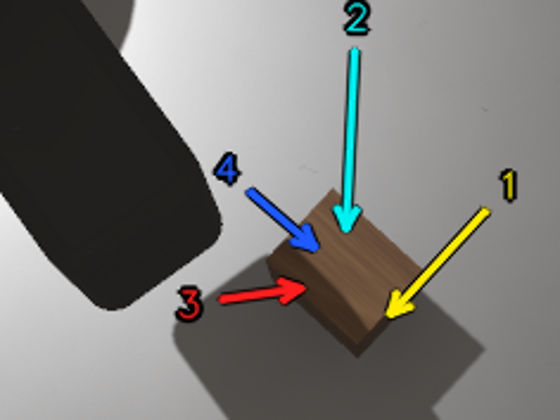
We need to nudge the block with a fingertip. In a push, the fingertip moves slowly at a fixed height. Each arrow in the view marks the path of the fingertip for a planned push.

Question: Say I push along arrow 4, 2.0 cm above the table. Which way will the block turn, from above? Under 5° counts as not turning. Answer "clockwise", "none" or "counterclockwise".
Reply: none
